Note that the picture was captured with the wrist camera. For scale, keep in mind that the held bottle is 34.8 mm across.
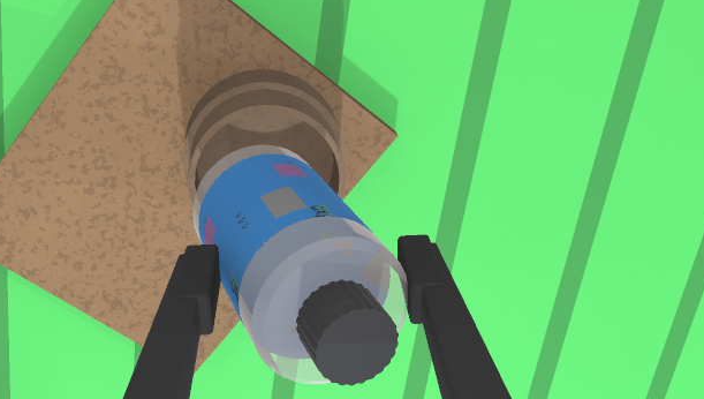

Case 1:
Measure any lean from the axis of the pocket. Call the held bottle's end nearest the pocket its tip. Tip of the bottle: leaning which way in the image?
Left
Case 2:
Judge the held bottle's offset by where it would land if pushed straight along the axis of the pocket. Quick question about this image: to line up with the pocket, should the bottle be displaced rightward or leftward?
It should be displaced rightward.
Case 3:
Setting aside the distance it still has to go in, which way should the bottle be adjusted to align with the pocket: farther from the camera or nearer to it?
Nearer
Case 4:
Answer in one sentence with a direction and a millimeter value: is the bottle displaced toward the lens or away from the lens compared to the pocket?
It is displaced 3.8 mm away from the lens.
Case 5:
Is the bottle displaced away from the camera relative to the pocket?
Yes
